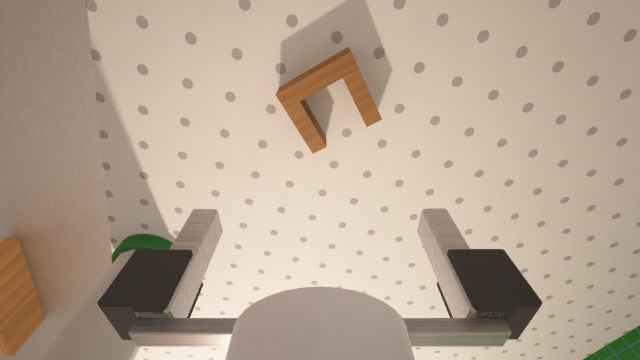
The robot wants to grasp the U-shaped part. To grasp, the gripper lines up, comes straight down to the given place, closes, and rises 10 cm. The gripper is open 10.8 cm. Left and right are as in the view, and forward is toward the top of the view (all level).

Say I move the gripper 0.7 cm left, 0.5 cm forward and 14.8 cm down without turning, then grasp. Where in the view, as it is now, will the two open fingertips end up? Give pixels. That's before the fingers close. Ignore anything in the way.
(257, 116) and (368, 116)

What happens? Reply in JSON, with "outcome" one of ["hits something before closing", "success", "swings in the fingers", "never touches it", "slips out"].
{"outcome": "hits something before closing"}
